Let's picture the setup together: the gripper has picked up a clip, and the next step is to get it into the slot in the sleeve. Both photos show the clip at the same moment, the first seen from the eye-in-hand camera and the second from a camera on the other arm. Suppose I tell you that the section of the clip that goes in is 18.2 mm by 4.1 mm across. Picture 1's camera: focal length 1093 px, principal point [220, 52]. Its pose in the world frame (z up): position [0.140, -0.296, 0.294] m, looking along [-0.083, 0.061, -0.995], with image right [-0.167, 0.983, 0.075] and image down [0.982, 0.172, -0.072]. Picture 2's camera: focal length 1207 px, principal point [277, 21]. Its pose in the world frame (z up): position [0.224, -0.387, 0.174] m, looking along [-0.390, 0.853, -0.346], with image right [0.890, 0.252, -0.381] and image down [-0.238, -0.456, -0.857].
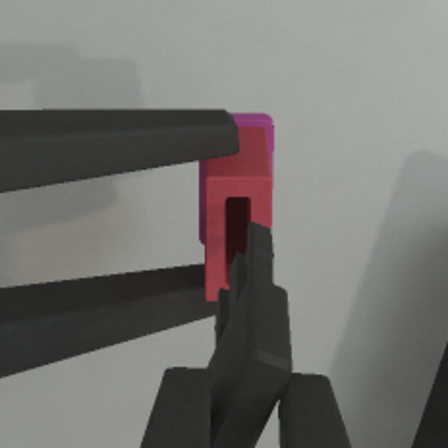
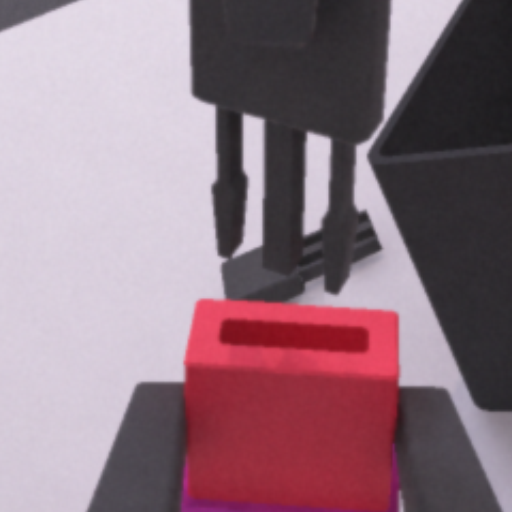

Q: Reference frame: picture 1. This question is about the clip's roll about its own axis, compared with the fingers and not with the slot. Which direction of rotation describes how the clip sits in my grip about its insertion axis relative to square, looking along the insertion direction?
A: Clockwise

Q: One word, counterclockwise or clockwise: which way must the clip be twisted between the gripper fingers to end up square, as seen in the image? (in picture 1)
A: counterclockwise

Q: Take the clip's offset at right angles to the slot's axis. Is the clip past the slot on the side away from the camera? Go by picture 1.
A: No

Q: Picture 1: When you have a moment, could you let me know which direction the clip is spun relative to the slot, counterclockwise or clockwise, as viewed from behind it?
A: Clockwise

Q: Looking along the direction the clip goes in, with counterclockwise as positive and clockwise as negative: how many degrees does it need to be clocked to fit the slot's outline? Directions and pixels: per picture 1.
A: 21°

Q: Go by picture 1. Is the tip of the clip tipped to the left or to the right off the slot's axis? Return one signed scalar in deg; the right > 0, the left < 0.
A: +1
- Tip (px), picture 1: [243, 262]
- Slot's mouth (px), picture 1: [237, 241]
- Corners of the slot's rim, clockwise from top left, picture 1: [225, 196], [251, 196], [249, 285], [224, 285]
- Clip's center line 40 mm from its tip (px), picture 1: [243, 404]
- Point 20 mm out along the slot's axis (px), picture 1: [239, 299]
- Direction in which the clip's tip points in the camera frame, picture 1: [0.02, -0.33, 0.94]
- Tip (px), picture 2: [282, 265]
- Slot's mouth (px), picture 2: [294, 335]
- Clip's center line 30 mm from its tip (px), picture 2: [286, 58]
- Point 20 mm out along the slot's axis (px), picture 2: [297, 208]
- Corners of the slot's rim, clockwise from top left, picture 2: [222, 317], [369, 327], [368, 354], [217, 344]
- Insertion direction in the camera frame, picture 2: [-0.01, 0.88, 0.47]
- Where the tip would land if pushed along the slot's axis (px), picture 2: [281, 329]
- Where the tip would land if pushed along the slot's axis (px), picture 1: [242, 233]

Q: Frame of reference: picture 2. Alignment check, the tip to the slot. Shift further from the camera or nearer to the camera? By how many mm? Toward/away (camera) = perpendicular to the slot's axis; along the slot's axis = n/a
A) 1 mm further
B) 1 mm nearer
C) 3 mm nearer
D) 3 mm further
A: B

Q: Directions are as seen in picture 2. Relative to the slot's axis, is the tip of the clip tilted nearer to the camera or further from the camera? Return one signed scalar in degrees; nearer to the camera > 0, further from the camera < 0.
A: -1
